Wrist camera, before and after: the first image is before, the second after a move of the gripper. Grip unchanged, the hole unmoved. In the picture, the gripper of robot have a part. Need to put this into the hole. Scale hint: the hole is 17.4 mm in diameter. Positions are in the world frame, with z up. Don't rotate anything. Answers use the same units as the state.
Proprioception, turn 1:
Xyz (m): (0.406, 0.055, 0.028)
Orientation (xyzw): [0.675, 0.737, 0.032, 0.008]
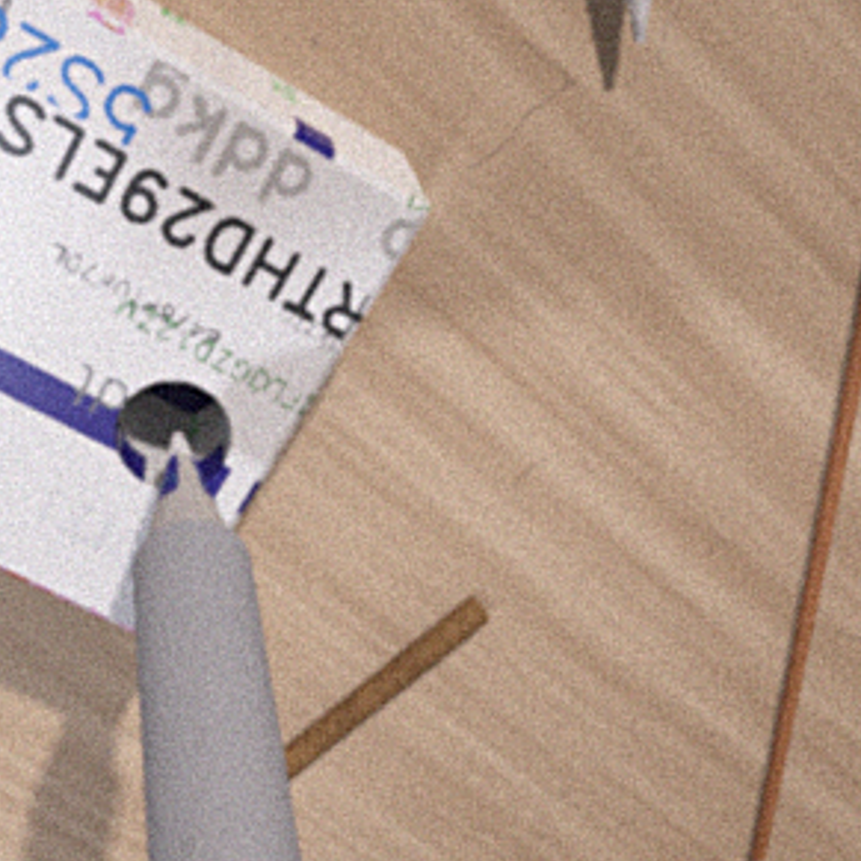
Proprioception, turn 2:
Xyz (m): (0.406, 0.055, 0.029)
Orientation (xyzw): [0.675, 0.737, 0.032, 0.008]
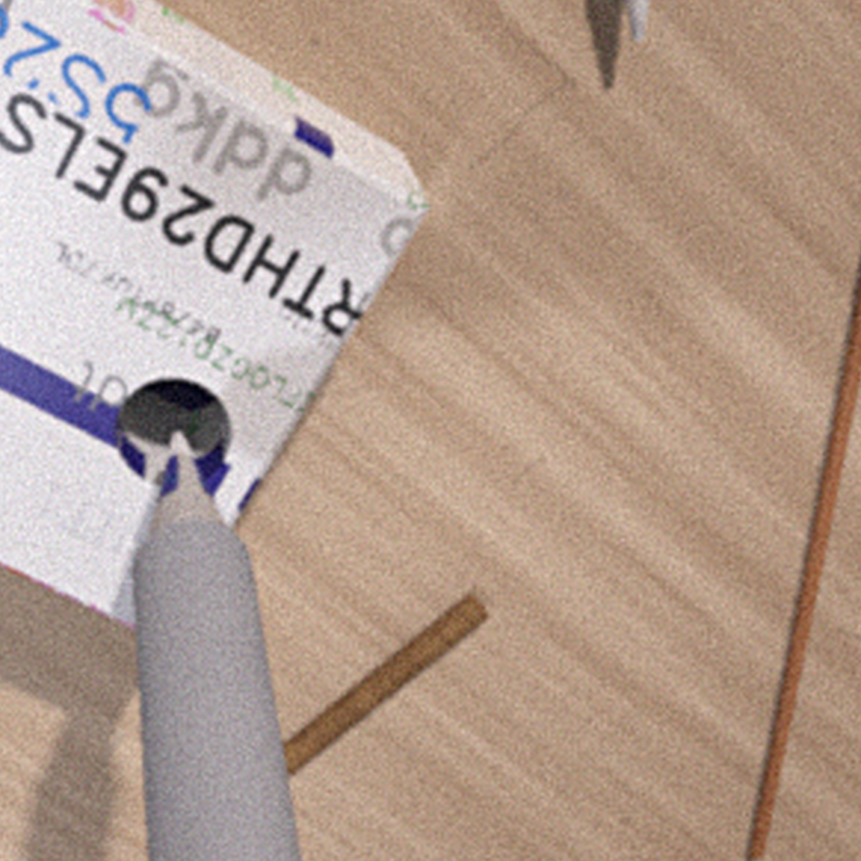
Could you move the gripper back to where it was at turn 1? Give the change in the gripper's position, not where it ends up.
(0.000, 0.000, -0.001)
